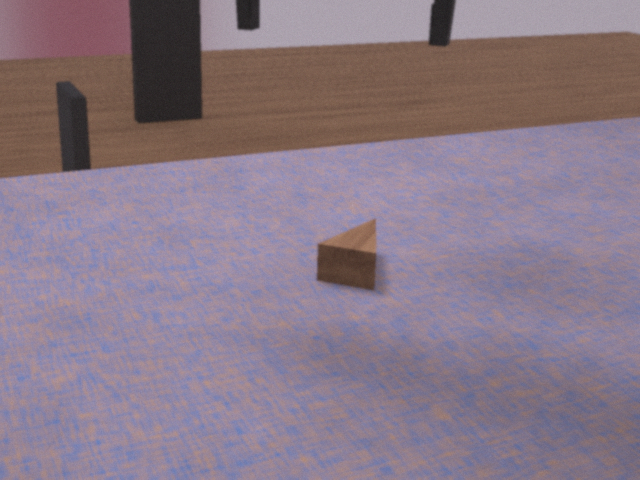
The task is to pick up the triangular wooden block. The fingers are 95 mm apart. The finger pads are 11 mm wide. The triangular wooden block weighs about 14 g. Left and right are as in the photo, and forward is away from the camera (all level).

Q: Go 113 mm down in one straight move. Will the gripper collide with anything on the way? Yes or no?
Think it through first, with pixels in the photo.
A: Path of the gripper's tip: [340, 36] to [333, 240]
Height above the table: 145 mm to 32 mm
Nothing is in the way.
Answer: No
